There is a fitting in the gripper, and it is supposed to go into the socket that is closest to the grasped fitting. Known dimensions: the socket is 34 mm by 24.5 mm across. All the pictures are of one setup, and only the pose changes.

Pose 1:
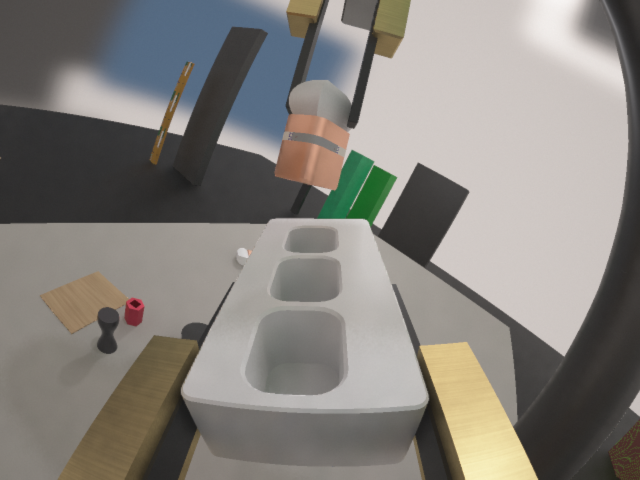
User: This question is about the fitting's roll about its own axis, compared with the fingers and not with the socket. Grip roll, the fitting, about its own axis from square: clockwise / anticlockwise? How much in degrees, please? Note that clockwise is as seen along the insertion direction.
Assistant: Clockwise, 31.9°
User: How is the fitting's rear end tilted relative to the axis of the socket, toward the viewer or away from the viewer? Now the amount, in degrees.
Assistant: Away, 12.2°
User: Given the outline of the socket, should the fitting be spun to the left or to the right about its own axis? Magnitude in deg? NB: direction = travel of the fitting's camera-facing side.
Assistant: Right, 31.9°
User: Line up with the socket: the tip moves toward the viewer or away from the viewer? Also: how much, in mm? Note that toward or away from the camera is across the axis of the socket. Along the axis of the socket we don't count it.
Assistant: Away, 3.6 mm
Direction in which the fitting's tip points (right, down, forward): [-0.23, 0.96, 0.16]

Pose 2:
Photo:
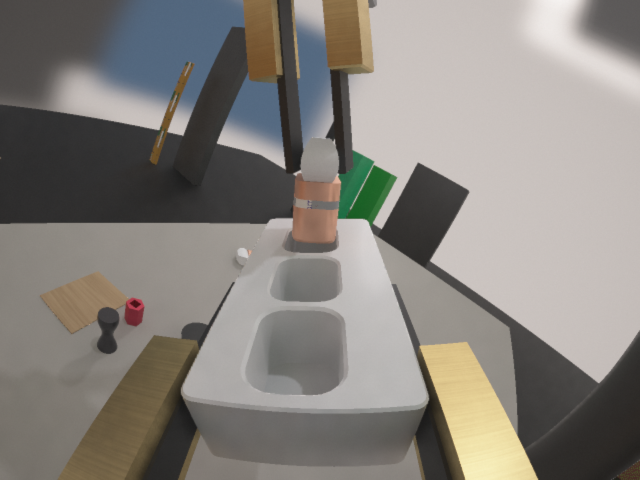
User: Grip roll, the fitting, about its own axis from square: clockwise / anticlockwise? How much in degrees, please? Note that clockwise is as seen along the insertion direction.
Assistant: Anticlockwise, 21.8°
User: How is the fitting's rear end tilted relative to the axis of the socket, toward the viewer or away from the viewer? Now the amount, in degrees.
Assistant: Away, 2.0°
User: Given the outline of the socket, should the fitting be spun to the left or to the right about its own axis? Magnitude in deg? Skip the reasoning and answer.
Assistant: Left, 2.6°
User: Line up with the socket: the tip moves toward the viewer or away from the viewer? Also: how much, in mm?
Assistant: Toward, 2.0 mm
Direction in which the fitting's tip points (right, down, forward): [-0.08, 0.94, 0.34]

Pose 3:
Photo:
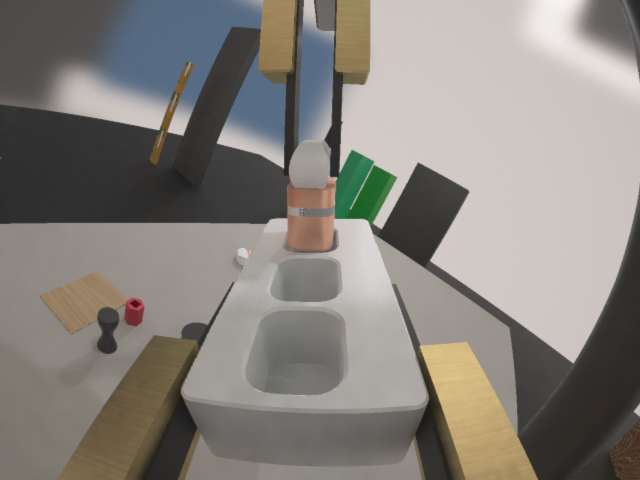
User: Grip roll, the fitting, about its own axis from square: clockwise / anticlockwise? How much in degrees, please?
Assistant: Anticlockwise, 0.1°
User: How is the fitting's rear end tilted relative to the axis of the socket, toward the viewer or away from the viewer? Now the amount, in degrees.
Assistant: Toward, 0.5°
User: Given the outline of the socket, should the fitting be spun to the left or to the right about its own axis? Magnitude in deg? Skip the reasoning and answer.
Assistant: Right, 3.1°
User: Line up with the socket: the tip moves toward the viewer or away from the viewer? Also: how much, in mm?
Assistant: Away, 2.6 mm
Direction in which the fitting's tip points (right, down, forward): [-0.02, 0.92, 0.38]

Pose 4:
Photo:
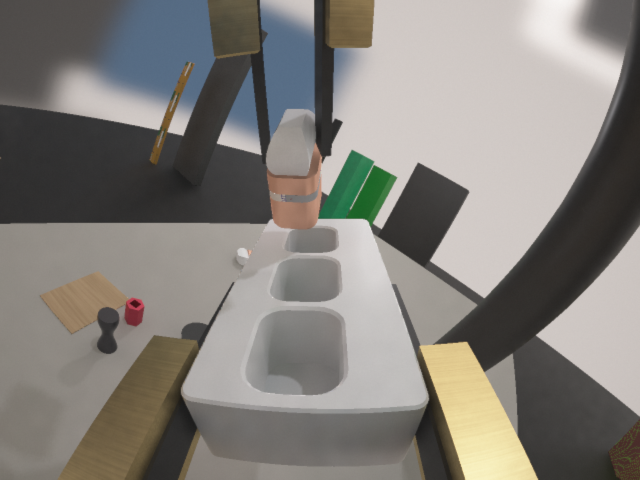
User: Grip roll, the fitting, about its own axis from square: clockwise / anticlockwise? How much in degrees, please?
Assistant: Clockwise, 17.7°
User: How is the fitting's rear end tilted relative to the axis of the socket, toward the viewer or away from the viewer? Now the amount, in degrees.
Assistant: Toward, 24.6°
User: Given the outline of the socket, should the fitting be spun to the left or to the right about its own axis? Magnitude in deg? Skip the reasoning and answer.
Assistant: Right, 4.0°
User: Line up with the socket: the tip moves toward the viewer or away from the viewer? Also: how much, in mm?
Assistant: Toward, 0.6 mm
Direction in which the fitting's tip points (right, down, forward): [0.00, 0.69, 0.73]

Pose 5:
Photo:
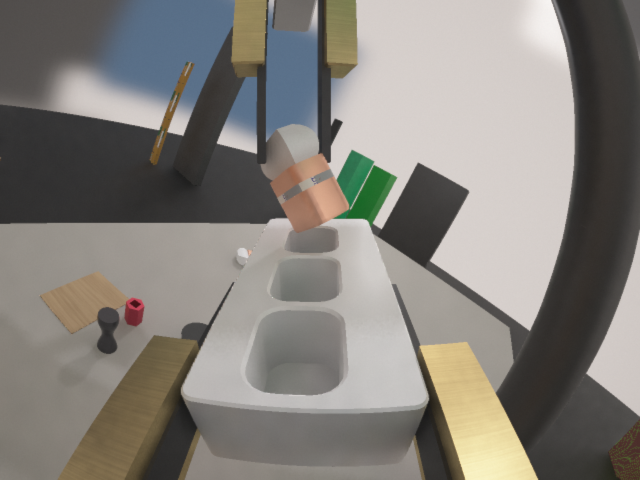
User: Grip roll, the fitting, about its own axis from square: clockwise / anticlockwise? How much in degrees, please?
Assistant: Anticlockwise, 20.5°
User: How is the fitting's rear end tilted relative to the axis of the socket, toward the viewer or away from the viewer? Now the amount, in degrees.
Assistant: Away, 14.1°
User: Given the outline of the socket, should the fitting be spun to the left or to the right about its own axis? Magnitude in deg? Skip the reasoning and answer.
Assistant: Left, 36.6°
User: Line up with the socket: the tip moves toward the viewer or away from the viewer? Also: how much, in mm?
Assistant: Away, 3.2 mm
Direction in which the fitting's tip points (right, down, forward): [0.45, 0.88, 0.13]

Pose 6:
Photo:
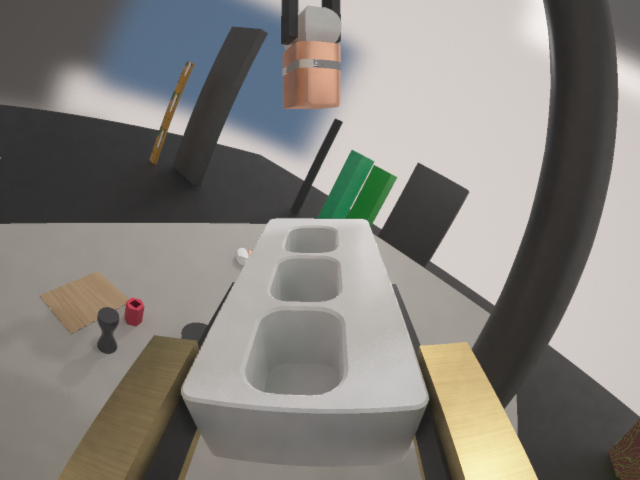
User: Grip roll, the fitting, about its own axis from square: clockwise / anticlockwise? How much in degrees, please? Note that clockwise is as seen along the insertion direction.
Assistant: 0.0°
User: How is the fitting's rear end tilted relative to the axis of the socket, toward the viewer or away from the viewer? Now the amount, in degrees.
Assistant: 0.0°
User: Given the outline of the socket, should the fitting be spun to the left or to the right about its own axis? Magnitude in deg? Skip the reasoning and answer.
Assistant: Left, 22.7°
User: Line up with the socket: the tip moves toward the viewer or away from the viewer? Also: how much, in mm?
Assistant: Toward, 2.5 mm
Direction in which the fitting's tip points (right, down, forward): [0.00, 0.93, 0.37]

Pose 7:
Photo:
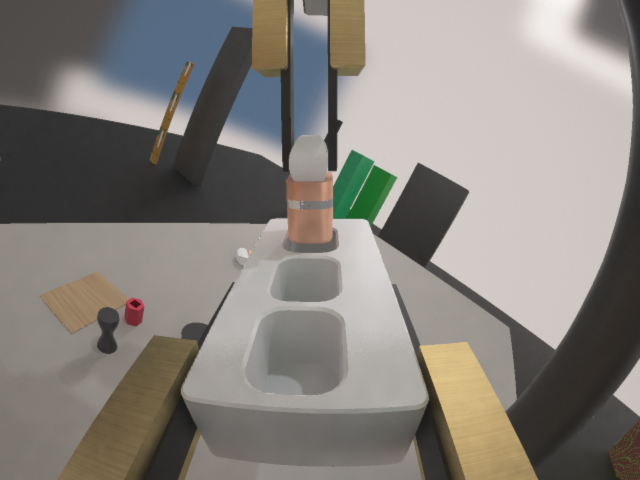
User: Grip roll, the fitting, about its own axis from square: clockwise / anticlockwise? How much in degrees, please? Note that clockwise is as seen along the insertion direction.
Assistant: 0.0°
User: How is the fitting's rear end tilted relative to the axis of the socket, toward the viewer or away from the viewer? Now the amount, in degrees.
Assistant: 0.0°
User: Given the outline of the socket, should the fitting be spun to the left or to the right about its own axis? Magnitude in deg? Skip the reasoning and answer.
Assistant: 0.0°
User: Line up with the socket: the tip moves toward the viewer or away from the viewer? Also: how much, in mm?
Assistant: 0.0 mm
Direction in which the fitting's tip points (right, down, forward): [0.00, 0.93, 0.37]

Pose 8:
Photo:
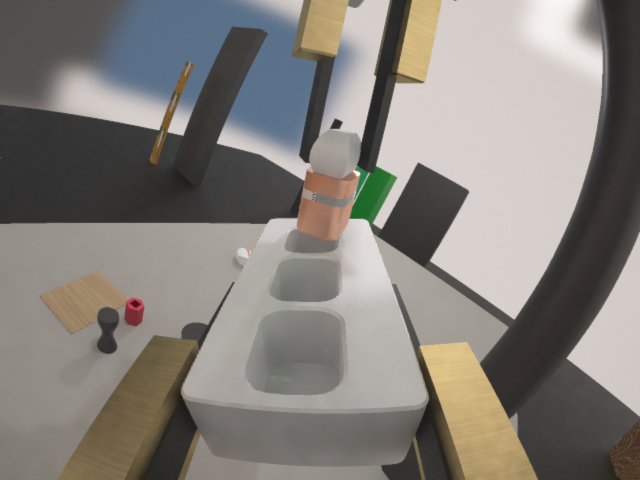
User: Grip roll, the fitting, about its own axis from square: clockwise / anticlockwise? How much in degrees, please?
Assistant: Clockwise, 31.5°
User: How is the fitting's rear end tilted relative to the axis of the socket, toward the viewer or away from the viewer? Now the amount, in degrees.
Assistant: Toward, 3.0°
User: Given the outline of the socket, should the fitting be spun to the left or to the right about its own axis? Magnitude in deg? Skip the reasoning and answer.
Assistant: Right, 16.2°
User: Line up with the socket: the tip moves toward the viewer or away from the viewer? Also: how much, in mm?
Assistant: Away, 0.4 mm
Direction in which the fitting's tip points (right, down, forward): [-0.19, 0.89, 0.41]
